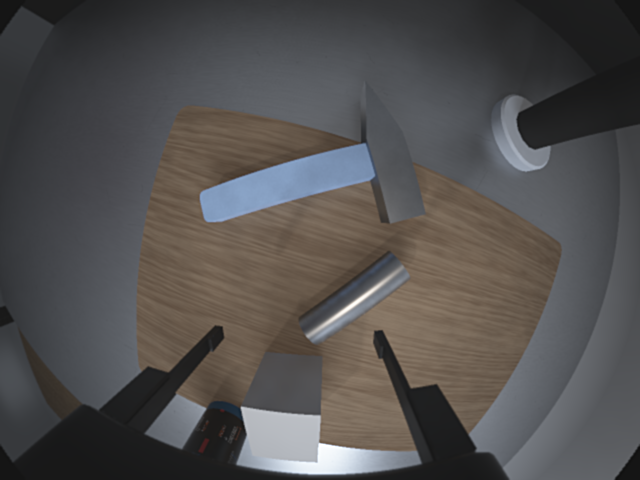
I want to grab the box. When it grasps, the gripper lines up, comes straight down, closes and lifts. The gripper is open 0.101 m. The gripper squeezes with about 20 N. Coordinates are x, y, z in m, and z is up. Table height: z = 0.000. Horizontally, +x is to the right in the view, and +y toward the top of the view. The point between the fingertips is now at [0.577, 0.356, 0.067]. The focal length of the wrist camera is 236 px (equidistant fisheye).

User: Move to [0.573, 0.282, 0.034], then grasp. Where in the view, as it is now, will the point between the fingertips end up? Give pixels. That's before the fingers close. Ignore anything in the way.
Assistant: [298, 388]

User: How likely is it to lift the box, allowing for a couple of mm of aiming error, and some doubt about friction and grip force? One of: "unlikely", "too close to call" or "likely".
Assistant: likely

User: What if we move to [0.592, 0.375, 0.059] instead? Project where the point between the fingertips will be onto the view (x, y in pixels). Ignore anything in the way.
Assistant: [319, 307]

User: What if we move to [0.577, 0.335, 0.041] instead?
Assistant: [300, 345]

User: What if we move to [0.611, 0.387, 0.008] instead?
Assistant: [342, 271]

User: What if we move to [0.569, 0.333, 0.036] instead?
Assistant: [291, 343]
